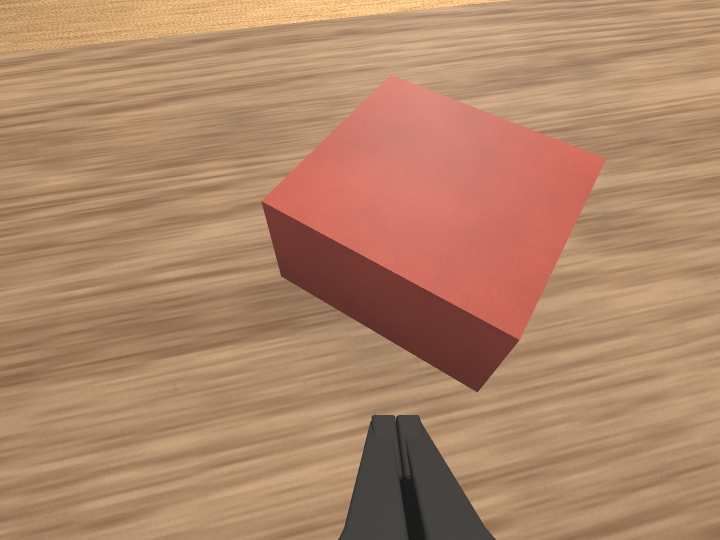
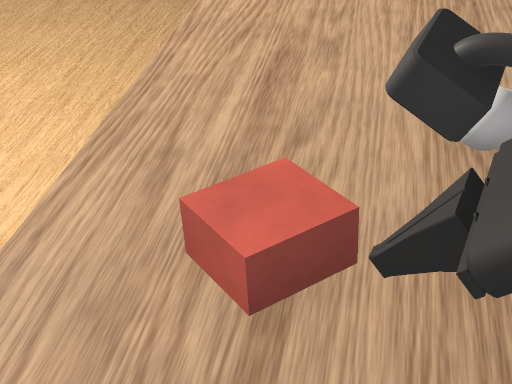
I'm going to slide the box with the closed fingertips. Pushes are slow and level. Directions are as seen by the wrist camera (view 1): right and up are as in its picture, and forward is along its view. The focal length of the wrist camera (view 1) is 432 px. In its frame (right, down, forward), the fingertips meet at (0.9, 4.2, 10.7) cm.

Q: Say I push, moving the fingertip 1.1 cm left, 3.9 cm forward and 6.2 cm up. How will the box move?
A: It slides, and turns clockwise by about 25° (seen from above).

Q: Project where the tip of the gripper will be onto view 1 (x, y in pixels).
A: (354, 212)

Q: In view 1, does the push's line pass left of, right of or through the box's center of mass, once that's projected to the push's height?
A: Left of it

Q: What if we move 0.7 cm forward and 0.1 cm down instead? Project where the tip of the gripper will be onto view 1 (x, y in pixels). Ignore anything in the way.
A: (392, 433)

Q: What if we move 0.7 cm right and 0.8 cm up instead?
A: (424, 409)

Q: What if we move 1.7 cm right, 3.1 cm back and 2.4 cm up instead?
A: (506, 376)

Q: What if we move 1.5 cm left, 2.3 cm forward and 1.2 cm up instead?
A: (339, 372)
